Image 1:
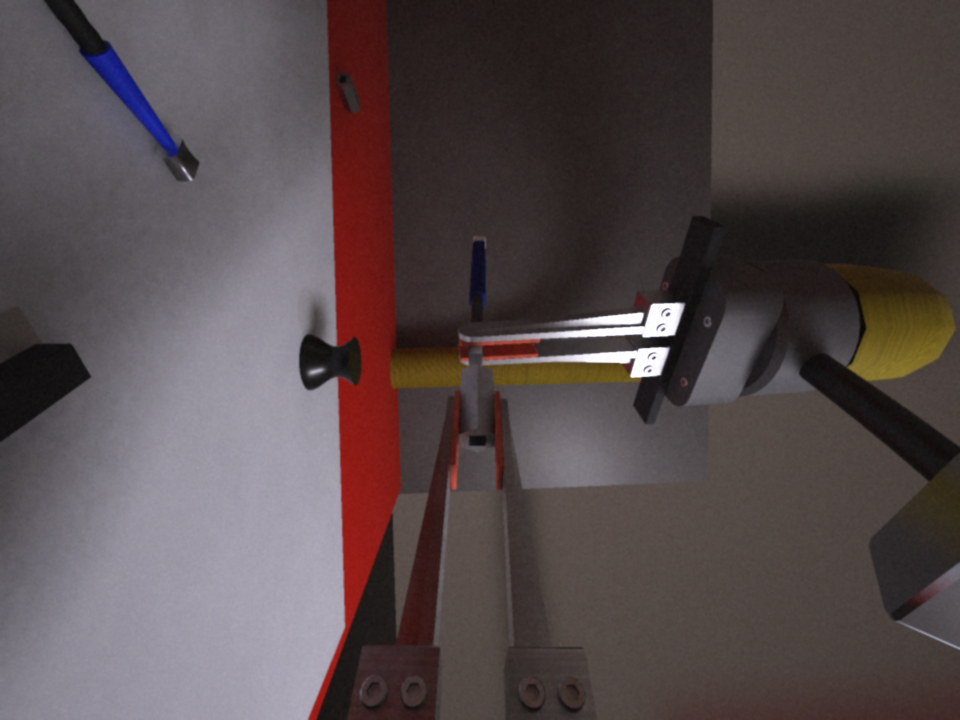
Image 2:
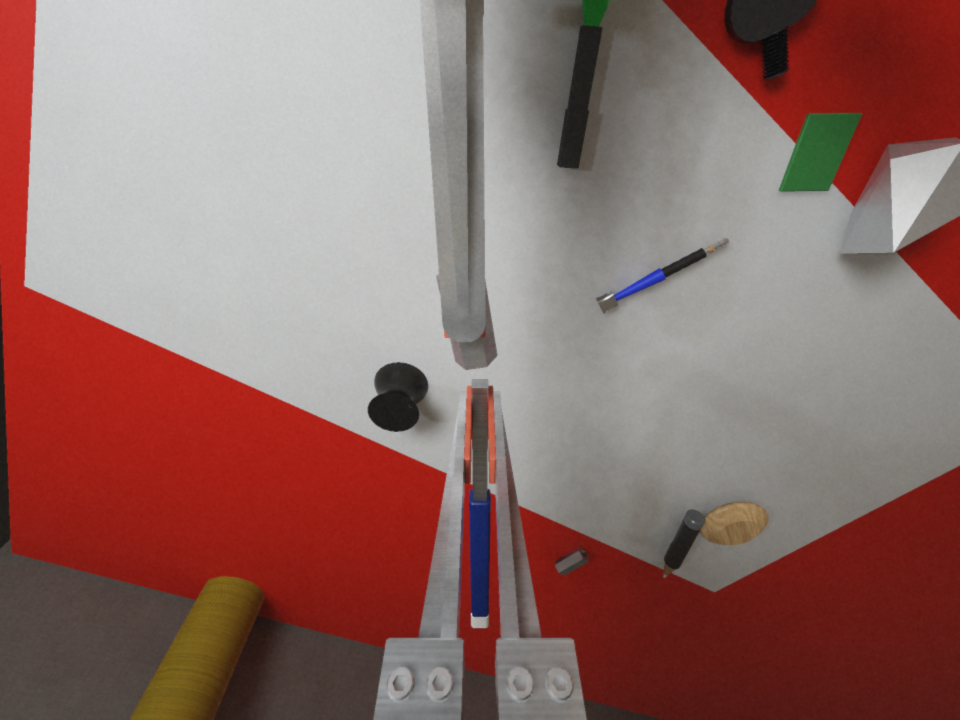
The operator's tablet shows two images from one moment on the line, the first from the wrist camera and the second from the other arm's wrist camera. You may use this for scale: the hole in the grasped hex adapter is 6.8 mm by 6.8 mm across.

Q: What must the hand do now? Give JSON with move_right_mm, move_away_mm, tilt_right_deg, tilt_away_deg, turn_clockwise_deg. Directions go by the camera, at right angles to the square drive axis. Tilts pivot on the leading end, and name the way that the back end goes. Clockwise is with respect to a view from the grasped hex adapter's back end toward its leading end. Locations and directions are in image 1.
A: {"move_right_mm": -0.9, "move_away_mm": -1.2, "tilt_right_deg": -1, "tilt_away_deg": -9, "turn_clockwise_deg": 0}
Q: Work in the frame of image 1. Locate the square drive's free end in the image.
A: (475, 359)
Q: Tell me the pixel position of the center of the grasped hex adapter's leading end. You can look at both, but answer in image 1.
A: (477, 376)
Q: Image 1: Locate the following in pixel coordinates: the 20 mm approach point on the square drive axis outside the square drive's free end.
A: (474, 387)
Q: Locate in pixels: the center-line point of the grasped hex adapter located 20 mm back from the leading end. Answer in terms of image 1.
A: (477, 412)
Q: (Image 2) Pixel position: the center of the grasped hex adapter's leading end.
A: (476, 359)
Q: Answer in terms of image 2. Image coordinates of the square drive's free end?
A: (479, 383)
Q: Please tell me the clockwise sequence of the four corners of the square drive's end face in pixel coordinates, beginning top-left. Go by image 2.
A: (471, 378), (488, 378), (488, 387), (471, 387)
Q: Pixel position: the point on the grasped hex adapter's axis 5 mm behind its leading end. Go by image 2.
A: (474, 347)
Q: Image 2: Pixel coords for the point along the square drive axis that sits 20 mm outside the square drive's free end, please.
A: (479, 335)
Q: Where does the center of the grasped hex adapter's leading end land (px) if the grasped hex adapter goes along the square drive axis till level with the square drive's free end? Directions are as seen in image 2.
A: (476, 384)
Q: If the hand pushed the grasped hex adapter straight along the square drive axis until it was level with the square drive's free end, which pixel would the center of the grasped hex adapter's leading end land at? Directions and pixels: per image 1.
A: (477, 361)
